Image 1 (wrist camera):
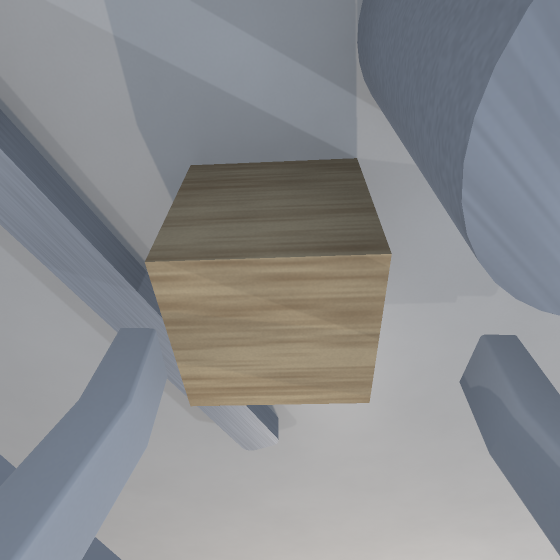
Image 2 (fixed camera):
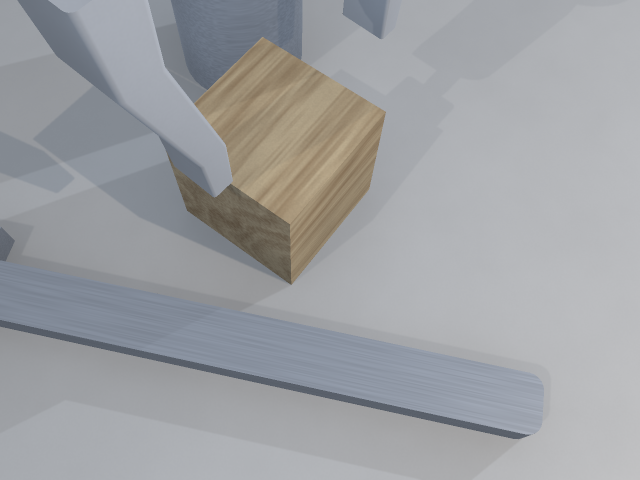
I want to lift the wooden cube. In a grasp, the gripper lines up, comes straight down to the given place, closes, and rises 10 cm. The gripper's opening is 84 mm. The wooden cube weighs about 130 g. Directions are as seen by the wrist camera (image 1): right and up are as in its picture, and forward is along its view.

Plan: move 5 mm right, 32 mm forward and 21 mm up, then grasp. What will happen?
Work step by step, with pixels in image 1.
Open fingertips: (203, 277) and (440, 281)
Their height above the table: 28 mm
Way in: a finger hits the wooden cube at (187, 366).
Answer: A finger hits the wooden cube on the way in.

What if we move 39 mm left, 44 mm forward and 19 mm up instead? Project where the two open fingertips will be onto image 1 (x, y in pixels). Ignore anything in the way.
(93, 283) and (312, 287)

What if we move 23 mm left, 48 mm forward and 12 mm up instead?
(139, 301) and (353, 305)
